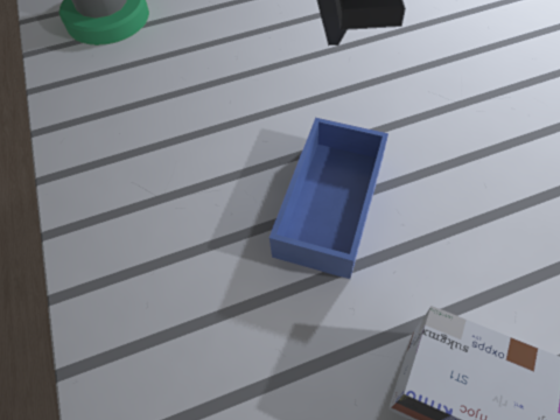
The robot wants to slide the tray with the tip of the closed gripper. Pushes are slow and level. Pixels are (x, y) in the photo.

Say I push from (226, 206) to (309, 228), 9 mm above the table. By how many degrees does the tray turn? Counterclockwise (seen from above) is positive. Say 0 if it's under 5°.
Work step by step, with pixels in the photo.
In the photo, it goes mostly right.
The center of mass is at (331, 196).
The push's line passes below the center of mass.
Pushing right, below the center of mass, turns it counterclockwise.
Answer: 23
